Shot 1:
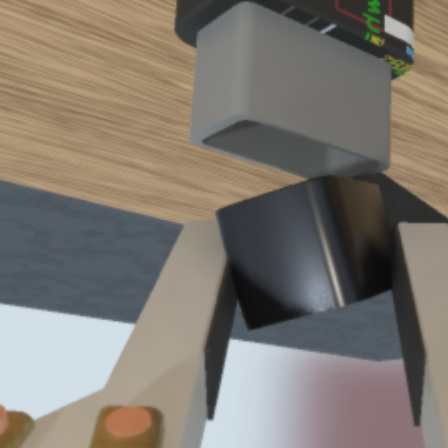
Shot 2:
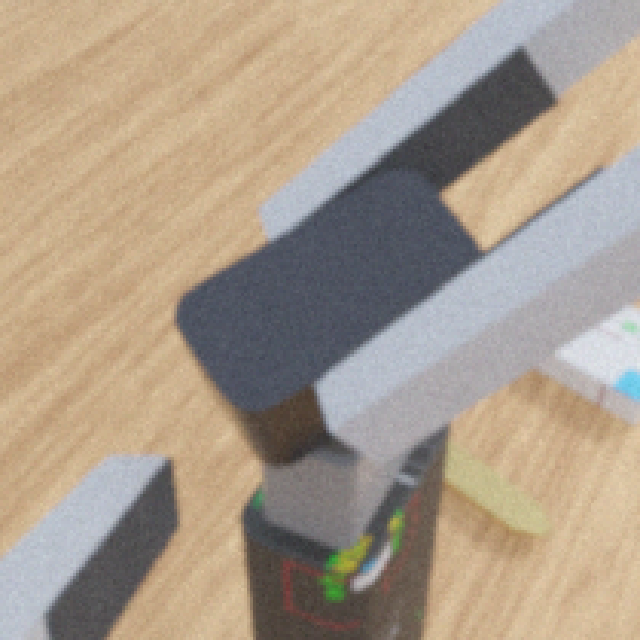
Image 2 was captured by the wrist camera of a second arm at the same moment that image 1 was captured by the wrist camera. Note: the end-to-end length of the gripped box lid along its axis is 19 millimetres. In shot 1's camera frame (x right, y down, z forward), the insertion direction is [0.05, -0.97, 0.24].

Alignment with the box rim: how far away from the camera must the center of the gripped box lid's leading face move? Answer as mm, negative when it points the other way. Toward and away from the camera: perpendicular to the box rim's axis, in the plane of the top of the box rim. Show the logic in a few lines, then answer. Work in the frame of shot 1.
Shot 1: leading end at (303,196), box rim at (292,154)
Shot 2: leading end at (345,355), box rim at (353,379)
Let g be the gap along the axis, d the offset away from shot 1's camera, and s the offset to the right in shot 1
s ≈ 2.1 mm
In shot 1 it looks 7.1 mm out along the axis: 0.93 g + 0.36 d = 7.1
In shot 2 it looks -1.1 mm across the axis (right is positive): -0.97 d + 0.23 s = -1.1
Solving: g = 7.0 mm, d = 1.6 mm
Answer: -1.6

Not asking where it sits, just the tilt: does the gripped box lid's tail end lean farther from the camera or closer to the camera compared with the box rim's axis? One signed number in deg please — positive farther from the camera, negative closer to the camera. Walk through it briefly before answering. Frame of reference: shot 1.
If it were straight, the gripped box lid would be seen about 72° from end-on
It's seen about 84° from end-on
Its tail end leans 84 - 72 = 12° farther from the camera, so its leading end points closer to the camera
Answer: 12

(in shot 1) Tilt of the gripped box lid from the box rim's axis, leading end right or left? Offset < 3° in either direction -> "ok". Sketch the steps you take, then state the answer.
Leading end at (303,196)
10 mm back along its center line: (318,253)
If it were straight, that would be at (300,253)
The difference has a component of 18.0 px right
At about 5.91 px/mm, that's 18.0 / 5.91 = 3.0 mm
Its tail end leans asin(3.0 / 10) = 17° that way, so its leading end points left
Answer: Left

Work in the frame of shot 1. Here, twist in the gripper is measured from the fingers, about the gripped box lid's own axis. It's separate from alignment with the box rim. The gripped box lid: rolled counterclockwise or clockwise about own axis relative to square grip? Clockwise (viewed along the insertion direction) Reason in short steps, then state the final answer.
Across its leading end, its midline runs from (249,213) to (359,179)
Square in the fingers, that would run from (245,212) to (360,180)
So it's rolled about 17° counterclockwise
Answer: Counterclockwise

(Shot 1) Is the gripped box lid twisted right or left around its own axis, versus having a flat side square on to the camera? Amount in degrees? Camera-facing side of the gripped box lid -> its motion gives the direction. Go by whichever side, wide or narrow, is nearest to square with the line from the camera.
Left, 16°

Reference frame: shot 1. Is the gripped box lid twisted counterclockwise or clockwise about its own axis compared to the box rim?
Clockwise
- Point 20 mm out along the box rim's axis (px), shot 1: (287,267)
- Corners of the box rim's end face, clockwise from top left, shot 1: (183,140), (237,112), (395,166), (336,187)
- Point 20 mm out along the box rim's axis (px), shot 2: (355,273)
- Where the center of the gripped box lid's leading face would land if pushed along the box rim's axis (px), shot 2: (345,390)
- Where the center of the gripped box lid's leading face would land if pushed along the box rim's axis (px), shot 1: (304,158)

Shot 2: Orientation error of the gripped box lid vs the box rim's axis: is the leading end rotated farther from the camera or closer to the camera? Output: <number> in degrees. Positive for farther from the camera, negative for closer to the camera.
20

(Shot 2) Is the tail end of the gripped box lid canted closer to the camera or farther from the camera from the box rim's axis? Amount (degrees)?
Closer, 20°

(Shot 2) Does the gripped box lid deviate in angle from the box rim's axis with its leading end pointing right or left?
Right

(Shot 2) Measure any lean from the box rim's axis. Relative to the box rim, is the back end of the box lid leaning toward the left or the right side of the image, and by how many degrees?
Toward the left side, 6 degrees
